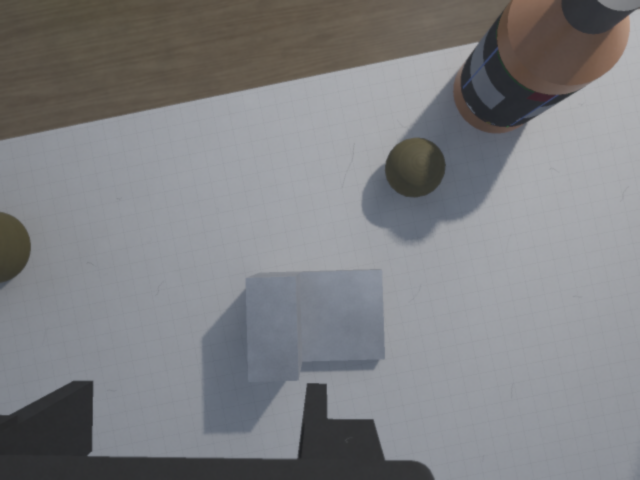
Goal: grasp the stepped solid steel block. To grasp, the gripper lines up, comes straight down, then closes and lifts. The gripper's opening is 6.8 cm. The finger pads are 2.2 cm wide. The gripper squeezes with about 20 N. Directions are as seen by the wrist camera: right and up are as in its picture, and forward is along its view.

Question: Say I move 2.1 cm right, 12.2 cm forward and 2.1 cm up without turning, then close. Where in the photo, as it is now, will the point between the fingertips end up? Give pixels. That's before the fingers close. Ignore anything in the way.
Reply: [292, 296]

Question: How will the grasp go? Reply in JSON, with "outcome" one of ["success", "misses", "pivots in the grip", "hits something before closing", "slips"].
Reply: {"outcome": "success"}
